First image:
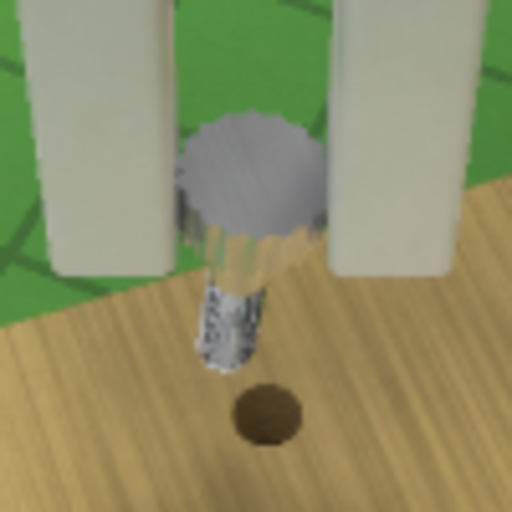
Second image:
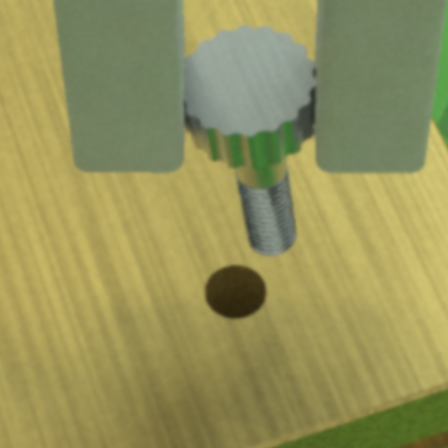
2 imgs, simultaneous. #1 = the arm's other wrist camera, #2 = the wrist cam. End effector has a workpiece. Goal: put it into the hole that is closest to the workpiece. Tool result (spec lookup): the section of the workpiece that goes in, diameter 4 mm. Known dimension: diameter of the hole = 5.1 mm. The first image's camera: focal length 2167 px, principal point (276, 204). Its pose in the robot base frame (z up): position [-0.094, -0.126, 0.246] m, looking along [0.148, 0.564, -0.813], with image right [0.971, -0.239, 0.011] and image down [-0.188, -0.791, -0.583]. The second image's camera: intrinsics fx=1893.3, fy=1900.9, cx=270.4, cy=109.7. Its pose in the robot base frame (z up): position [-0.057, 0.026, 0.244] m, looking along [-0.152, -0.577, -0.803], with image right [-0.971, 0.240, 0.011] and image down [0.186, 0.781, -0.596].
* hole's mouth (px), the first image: (267, 414)
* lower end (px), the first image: (225, 348)
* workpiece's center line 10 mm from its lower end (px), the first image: (240, 265)
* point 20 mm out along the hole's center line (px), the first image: (269, 254)
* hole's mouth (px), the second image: (235, 291)
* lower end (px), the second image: (272, 235)
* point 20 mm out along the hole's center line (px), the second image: (234, 147)
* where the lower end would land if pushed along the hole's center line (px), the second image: (270, 293)
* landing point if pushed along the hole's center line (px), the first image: (226, 412)
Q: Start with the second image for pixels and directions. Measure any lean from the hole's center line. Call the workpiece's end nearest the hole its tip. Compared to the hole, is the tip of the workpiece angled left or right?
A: Right.
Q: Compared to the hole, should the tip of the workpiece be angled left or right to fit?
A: Left.
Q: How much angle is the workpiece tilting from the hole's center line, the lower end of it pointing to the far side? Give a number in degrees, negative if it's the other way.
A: 0
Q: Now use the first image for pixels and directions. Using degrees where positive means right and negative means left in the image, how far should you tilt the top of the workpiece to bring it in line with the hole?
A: -6°
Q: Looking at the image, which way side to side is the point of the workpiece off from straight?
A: Left
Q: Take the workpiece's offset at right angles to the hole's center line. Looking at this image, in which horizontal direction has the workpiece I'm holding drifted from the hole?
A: To the left.
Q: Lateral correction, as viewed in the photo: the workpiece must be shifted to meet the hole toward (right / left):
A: Right
